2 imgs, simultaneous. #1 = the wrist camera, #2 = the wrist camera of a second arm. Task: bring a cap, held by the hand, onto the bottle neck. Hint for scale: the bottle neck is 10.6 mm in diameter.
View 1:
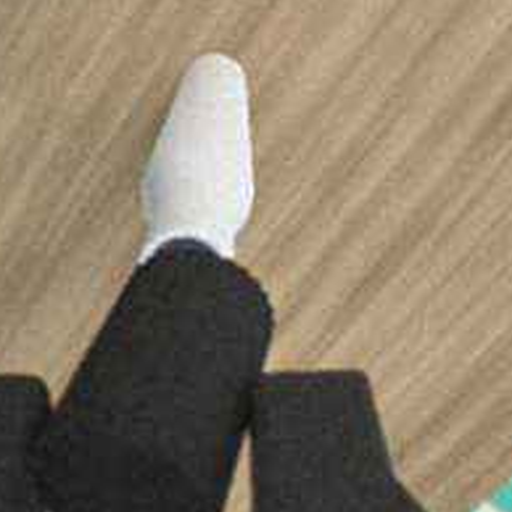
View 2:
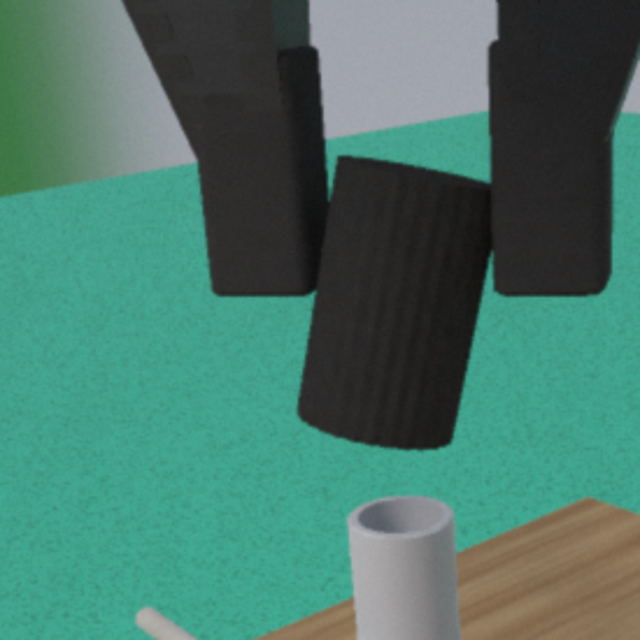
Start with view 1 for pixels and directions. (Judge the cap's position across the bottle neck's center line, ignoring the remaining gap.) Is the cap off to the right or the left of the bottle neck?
It's off to the right.

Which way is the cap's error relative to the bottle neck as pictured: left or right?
Right

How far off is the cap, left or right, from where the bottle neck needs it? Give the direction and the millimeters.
2 mm right

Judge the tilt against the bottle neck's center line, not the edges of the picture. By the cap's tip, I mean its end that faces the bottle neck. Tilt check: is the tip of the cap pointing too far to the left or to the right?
right

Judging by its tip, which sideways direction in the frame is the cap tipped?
Right

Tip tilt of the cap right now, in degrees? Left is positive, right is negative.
-11°

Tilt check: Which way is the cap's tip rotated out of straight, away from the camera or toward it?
The tip is rotated 10° toward the camera.
